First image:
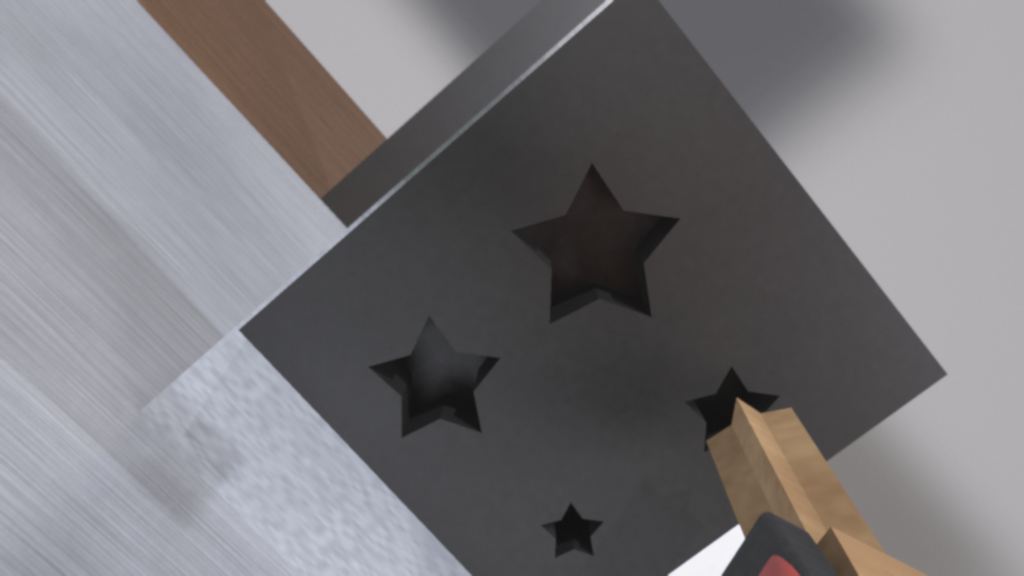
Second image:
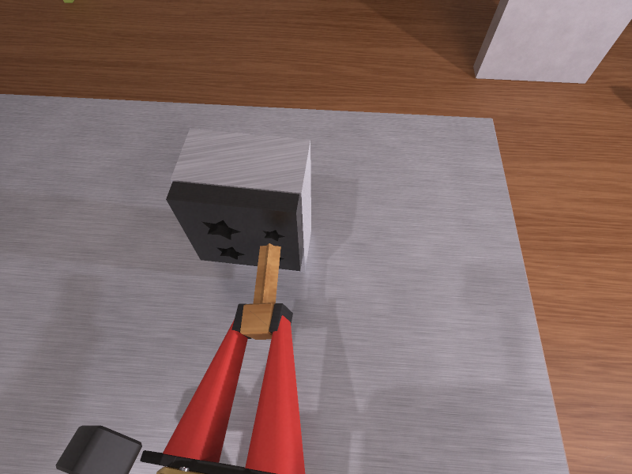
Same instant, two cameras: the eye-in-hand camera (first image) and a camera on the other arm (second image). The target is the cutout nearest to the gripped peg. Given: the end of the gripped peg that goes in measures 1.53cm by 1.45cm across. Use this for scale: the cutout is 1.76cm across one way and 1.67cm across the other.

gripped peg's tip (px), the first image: (753, 436)
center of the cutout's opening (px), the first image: (732, 413)
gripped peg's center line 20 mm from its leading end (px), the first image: (787, 503)
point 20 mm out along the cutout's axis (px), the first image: (763, 460)
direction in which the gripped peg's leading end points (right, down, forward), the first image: [0.03, -0.32, 0.95]
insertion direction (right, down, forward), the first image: [0.02, -0.22, 0.97]
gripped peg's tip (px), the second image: (271, 247)
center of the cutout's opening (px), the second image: (273, 235)
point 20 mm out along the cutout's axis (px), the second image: (268, 259)
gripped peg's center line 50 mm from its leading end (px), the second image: (263, 315)
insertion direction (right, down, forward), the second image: [0.12, -0.86, 0.49]
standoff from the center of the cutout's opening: 10.8 mm
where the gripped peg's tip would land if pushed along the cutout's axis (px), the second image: (273, 234)
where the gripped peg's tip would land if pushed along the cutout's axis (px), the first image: (737, 412)
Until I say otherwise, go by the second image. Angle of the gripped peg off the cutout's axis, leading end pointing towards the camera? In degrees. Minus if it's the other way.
3
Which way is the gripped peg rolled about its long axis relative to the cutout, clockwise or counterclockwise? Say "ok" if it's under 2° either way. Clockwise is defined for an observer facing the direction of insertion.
counterclockwise
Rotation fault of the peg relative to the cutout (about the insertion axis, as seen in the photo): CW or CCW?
CCW
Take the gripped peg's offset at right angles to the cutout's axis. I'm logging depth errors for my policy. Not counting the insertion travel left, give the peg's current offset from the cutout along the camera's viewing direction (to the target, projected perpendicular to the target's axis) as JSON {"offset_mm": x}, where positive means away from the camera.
{"offset_mm": -0.9}
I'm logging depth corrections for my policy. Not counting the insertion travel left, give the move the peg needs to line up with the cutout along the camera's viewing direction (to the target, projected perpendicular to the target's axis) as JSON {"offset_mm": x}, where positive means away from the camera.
{"offset_mm": 0.9}
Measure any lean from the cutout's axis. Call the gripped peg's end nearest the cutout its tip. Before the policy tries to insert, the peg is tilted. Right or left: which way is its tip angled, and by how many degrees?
Left, 5 degrees
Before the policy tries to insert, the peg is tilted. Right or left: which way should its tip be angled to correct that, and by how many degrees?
Right, 5 degrees
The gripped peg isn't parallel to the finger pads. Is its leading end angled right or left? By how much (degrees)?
left, 3°
